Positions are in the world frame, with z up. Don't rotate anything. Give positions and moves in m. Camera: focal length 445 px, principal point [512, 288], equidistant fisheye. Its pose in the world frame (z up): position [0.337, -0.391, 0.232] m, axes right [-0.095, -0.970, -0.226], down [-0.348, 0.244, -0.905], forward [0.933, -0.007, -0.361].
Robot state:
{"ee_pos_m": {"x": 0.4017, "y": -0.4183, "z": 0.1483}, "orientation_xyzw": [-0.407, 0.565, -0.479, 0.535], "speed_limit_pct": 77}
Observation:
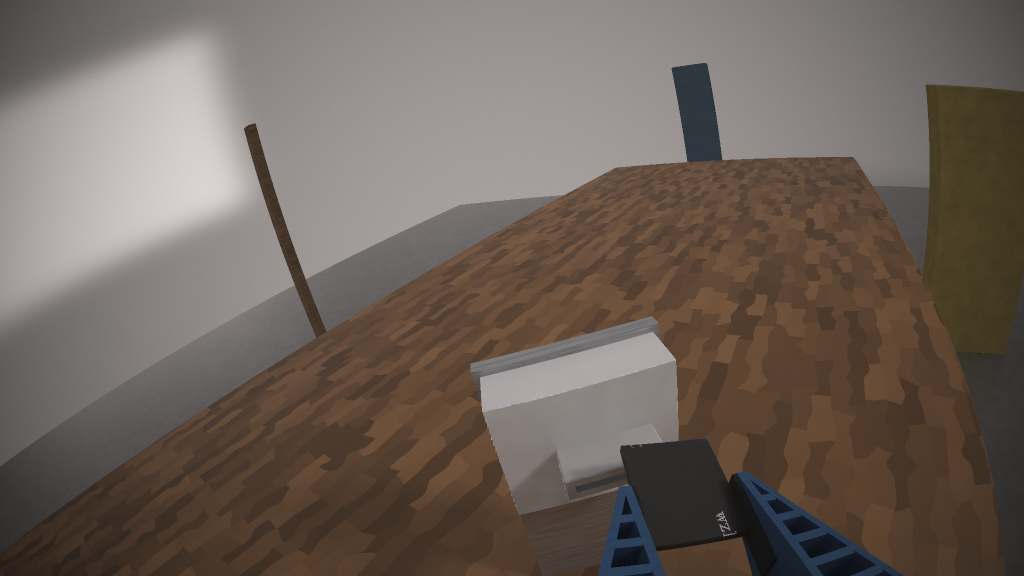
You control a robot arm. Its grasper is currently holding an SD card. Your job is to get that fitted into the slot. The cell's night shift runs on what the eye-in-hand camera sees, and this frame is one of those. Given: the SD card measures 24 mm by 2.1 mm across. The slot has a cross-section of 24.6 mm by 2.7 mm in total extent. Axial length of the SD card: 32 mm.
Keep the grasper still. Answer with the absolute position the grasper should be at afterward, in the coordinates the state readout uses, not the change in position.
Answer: {"x": 0.4017, "y": -0.4183, "z": 0.1483}
